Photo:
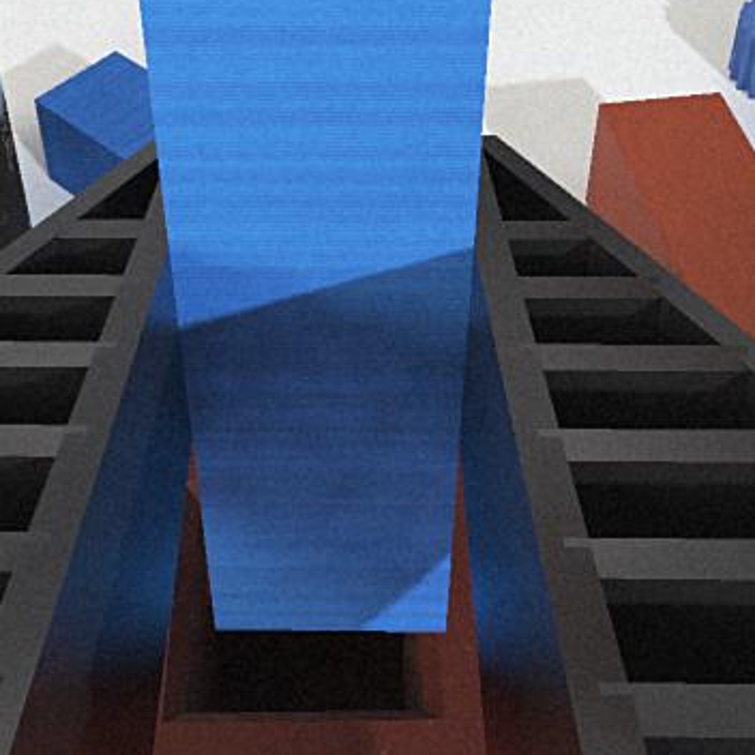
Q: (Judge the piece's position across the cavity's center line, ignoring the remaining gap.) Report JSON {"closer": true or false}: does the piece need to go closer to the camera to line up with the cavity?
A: {"closer": true}

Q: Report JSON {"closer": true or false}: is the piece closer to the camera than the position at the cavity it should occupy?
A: {"closer": false}

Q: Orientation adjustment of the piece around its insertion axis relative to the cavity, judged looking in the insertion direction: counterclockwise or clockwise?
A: counterclockwise

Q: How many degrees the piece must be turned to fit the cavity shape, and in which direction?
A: 2° counterclockwise

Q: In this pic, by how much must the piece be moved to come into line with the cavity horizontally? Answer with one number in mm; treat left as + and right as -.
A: +2.8 mm
